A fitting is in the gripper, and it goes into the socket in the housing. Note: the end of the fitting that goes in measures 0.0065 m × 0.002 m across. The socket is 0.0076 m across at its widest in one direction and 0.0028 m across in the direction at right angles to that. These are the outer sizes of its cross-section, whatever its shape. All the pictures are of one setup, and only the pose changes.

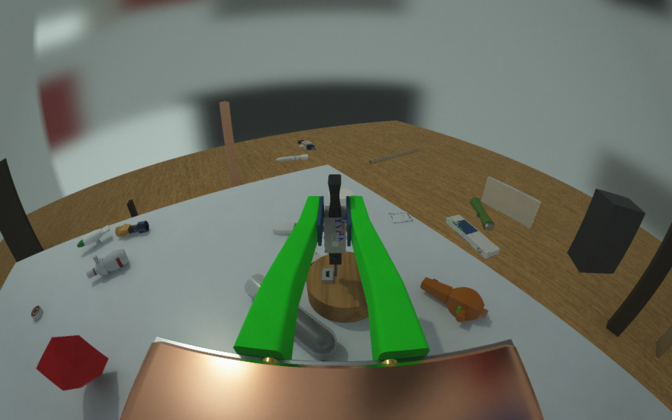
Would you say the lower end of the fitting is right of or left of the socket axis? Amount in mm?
6.3 mm right
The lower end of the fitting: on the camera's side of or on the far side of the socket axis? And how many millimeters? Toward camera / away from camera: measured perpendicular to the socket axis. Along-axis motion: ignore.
2.5 mm to the camera's side

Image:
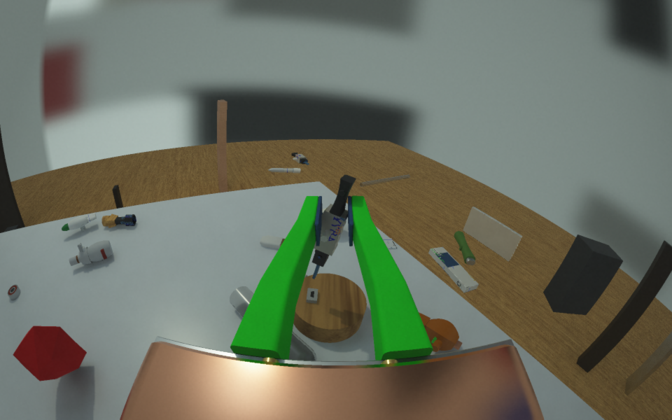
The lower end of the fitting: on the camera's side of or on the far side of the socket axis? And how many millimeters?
2.8 mm to the camera's side

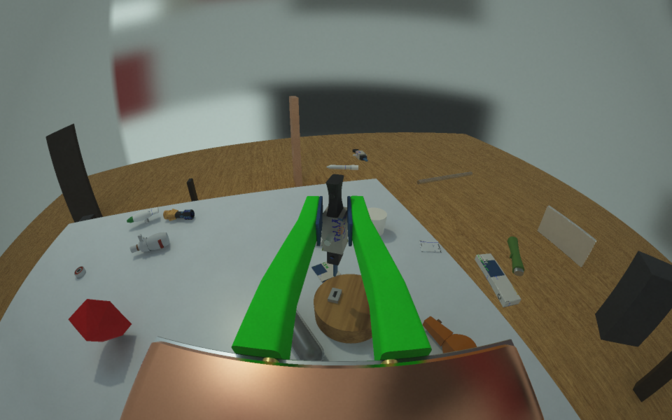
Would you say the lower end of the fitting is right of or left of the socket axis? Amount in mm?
0.4 mm right
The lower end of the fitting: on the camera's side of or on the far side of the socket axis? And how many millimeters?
0.1 mm to the camera's side

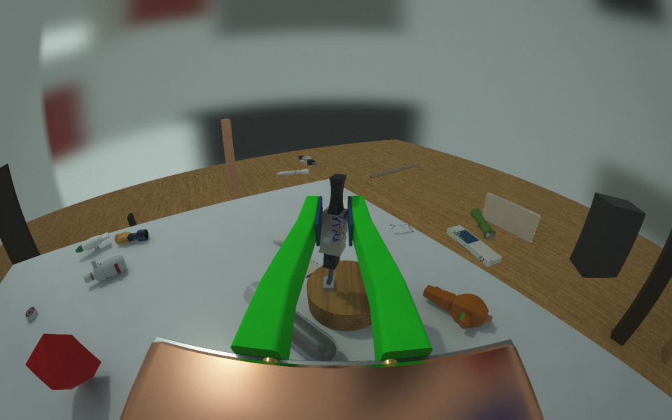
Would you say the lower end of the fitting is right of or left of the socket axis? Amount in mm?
1.2 mm right
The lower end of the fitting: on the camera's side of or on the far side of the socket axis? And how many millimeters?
7.0 mm to the camera's side

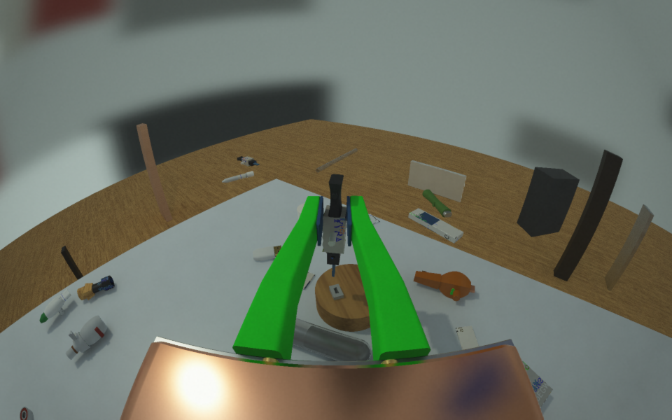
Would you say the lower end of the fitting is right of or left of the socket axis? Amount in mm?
1.9 mm left
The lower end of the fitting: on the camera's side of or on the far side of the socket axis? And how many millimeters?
0.6 mm to the camera's side

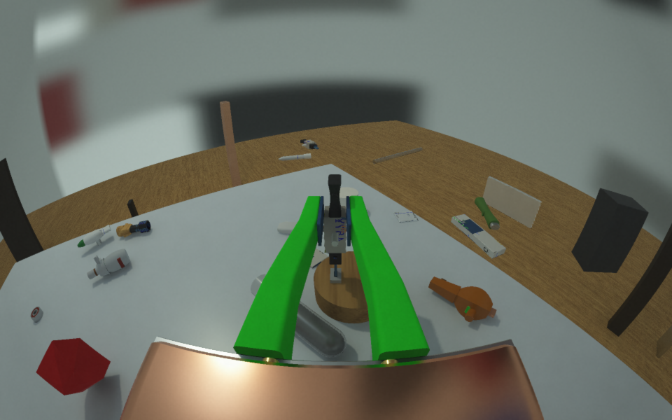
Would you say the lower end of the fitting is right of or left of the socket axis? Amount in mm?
0.0 mm
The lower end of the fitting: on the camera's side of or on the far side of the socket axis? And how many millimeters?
0.0 mm

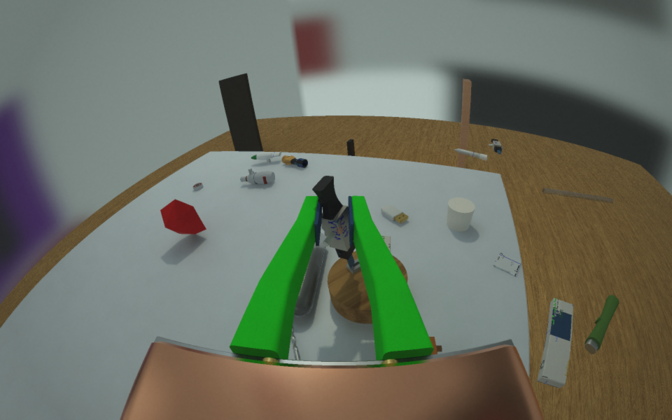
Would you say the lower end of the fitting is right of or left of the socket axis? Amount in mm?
3.4 mm left
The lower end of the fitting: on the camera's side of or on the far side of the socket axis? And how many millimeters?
1.9 mm to the camera's side
